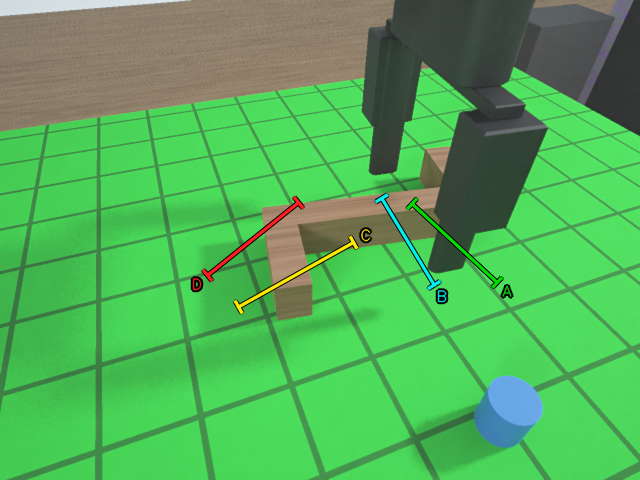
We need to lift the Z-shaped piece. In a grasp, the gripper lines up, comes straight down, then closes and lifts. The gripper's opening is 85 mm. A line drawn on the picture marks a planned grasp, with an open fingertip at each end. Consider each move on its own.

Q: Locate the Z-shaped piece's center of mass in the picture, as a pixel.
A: [376, 220]

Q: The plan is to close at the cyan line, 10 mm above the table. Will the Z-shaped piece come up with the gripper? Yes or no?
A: Yes

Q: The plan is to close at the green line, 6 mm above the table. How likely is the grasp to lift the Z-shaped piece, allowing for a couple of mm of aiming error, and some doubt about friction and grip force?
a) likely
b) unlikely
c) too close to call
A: a
